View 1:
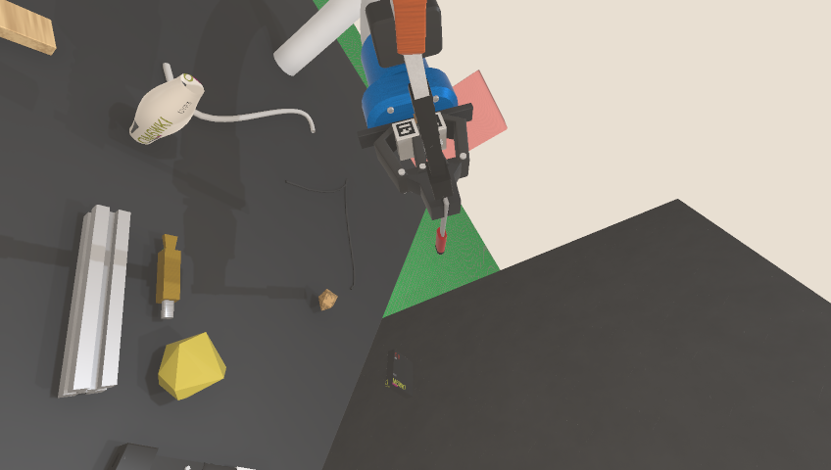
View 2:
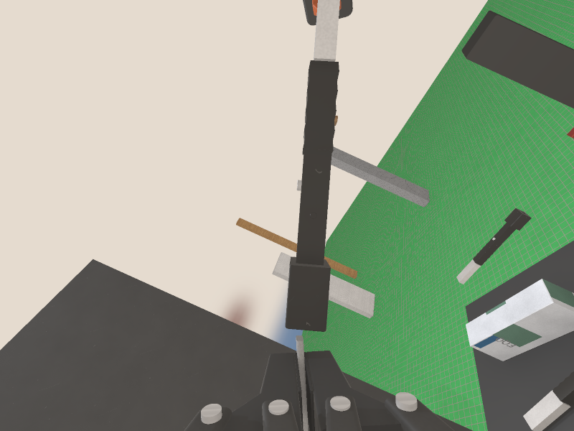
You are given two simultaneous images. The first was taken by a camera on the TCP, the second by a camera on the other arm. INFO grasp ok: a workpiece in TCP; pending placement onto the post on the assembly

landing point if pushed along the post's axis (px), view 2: (306, 343)
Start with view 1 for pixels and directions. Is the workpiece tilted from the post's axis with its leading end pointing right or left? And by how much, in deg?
right, 9 degrees
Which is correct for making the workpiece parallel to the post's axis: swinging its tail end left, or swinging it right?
right
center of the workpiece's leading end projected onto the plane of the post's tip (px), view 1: (440, 191)
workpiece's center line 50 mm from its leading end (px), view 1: (429, 134)
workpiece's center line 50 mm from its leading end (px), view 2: (316, 160)
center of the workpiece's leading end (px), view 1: (441, 187)
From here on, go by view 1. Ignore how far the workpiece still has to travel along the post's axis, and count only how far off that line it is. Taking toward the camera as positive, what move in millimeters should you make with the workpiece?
5.5 mm
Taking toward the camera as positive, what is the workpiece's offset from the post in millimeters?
-5.5 mm
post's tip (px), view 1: (446, 200)
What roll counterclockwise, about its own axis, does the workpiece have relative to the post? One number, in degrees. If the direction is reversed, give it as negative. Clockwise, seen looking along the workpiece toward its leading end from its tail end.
-3
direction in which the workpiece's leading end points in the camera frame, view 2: [-0.07, 1.00, 0.01]
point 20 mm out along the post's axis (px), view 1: (448, 186)
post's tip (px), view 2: (299, 338)
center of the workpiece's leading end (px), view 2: (304, 320)
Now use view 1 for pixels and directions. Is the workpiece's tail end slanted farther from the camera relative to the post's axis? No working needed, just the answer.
yes
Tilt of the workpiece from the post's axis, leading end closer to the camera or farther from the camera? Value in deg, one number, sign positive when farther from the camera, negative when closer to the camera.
-5
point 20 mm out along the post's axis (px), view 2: (296, 276)
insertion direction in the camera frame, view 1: [0.03, 0.30, 0.95]
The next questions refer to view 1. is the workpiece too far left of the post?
yes
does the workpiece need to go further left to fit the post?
no
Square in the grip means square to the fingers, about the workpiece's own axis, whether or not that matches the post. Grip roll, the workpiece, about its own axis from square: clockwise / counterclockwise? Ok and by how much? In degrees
counterclockwise, 11 degrees
